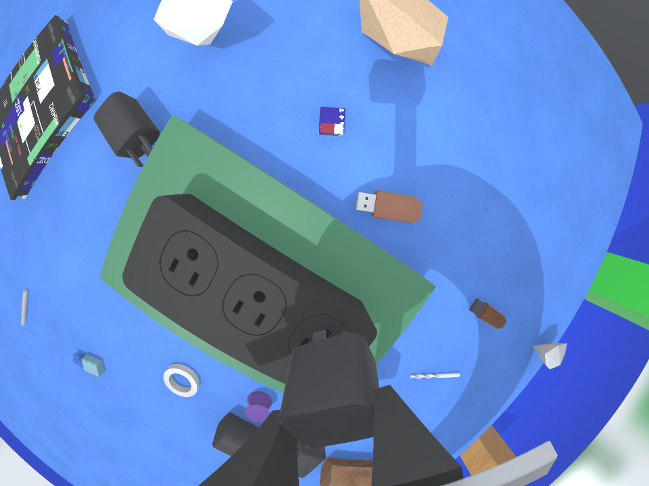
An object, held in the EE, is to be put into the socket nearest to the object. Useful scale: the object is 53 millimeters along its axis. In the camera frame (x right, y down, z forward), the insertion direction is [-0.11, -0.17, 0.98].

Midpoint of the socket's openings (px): (319, 342)
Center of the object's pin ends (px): (334, 337)
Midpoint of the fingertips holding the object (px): (332, 406)
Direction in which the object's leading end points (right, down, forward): [0.01, -0.34, 0.94]
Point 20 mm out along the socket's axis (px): (322, 364)
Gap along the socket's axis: 5.4 mm
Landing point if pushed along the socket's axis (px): (333, 332)
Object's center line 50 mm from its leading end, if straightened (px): (349, 406)
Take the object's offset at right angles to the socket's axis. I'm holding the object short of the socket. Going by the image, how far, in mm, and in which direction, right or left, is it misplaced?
7.7 mm, right
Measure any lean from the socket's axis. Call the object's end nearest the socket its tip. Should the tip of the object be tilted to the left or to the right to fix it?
The tip should be tilted to the left.
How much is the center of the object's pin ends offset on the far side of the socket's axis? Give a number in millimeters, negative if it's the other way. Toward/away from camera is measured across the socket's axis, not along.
-4.6
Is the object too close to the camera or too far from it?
Too close
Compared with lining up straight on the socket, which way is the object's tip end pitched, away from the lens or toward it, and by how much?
Toward the lens, 8.9°
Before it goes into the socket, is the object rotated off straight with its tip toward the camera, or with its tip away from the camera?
It's rotated with its tip toward the camera.
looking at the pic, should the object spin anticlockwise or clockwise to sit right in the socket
anticlockwise
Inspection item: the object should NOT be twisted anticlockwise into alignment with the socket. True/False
False
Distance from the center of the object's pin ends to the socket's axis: 9.0 mm
